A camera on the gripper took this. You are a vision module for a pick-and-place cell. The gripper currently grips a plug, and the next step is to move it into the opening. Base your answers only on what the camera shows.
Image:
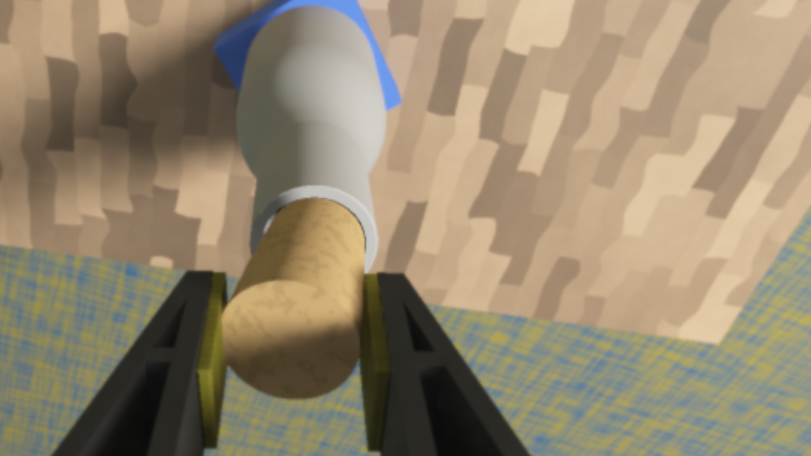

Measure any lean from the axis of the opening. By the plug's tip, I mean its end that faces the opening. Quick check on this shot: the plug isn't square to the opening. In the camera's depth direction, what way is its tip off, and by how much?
Away from the camera, 2°

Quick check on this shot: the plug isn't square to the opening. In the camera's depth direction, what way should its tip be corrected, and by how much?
Toward the camera, 2°

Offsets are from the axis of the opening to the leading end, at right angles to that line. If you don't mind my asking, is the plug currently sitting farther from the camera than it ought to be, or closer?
closer

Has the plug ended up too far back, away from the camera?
No

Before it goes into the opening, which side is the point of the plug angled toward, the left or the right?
It's angled toward the right.

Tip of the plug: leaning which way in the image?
Right
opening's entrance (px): (313,246)
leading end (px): (315,243)
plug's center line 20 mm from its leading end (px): (302,292)
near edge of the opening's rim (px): (312,197)
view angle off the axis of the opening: 29°
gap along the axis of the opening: 10 mm
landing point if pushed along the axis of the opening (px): (315,222)
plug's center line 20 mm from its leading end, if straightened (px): (317,295)
